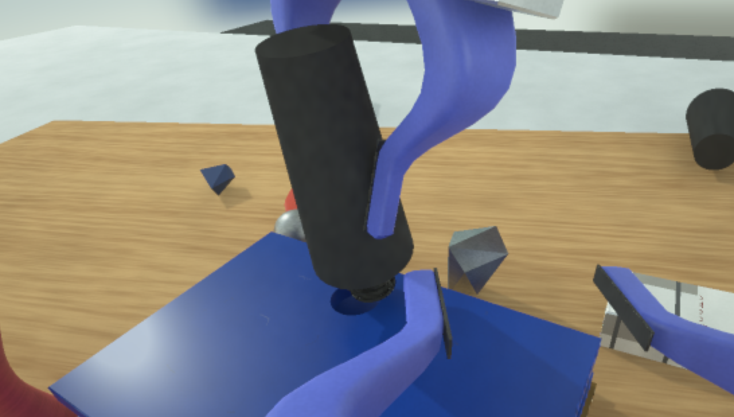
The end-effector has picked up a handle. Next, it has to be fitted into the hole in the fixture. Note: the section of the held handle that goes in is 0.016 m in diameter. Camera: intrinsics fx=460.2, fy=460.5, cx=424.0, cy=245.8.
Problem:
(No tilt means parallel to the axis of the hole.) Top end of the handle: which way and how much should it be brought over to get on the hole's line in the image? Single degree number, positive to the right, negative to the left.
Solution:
5°
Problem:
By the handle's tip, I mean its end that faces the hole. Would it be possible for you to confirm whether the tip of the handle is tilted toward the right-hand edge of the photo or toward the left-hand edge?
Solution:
It is tilted toward the right-hand edge.
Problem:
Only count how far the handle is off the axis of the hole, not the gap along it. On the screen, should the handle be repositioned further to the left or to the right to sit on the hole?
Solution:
It should be repositioned further to the left.
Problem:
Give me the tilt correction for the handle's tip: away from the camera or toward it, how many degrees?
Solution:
Toward the camera, 5°
